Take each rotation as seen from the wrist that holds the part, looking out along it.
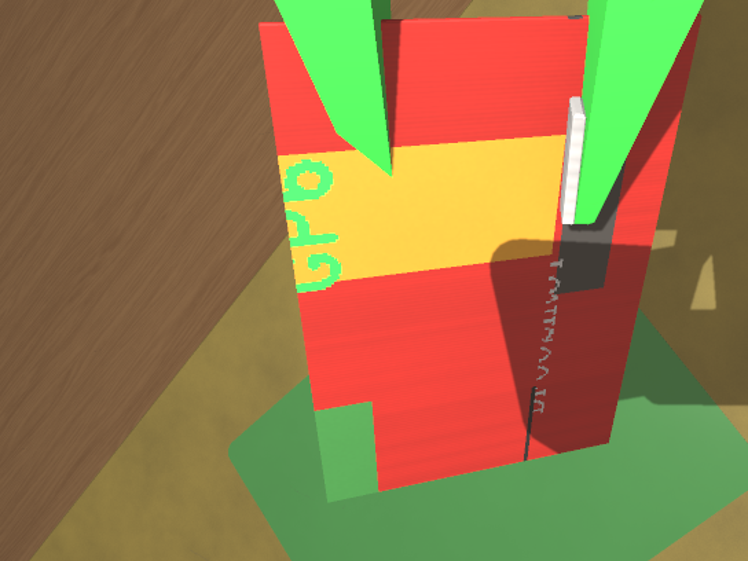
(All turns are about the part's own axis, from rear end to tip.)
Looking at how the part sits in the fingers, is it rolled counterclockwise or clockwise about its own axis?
Counterclockwise
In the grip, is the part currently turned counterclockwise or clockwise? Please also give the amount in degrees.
Counterclockwise, 15°
